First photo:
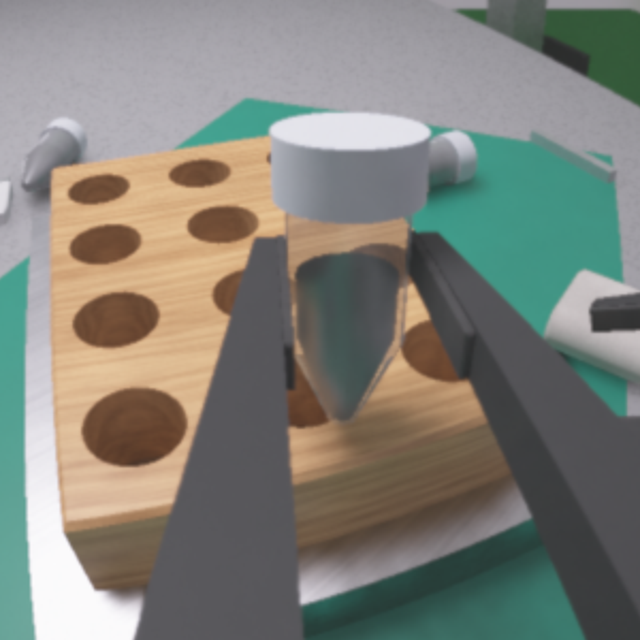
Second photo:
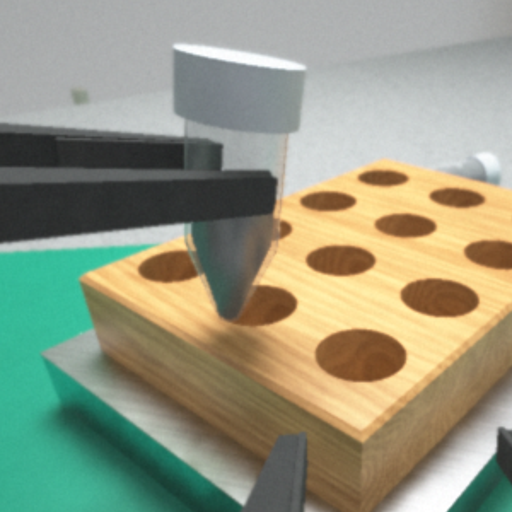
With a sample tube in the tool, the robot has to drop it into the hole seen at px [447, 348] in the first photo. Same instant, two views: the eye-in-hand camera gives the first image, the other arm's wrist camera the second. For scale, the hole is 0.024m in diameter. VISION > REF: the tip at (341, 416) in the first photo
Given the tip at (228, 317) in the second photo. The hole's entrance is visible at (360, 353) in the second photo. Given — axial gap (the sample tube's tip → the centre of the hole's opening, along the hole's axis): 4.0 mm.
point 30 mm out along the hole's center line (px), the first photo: (465, 249)
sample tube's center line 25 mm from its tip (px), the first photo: (345, 316)
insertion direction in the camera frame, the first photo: [0.02, 0.89, 0.45]
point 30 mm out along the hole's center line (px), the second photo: (364, 246)
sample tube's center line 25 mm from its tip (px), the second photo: (232, 227)
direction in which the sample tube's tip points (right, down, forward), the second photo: [-0.15, 0.83, 0.53]
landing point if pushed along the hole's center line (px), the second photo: (229, 329)
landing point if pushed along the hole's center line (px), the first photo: (341, 428)
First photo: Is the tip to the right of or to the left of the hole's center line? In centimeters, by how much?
2.19 cm left
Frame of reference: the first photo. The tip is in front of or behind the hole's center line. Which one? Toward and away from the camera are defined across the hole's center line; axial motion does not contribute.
in front
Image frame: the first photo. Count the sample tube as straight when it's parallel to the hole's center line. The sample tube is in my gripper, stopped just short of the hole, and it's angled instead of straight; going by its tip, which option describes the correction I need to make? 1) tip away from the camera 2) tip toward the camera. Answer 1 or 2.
1
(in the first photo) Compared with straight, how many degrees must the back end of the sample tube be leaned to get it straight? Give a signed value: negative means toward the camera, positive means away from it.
-10°
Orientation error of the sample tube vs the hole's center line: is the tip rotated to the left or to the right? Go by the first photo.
right
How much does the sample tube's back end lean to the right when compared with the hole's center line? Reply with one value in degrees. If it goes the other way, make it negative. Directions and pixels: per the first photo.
-2
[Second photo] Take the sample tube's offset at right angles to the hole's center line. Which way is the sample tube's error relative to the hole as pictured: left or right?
Left
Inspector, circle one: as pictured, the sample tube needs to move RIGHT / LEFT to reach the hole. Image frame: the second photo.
Right
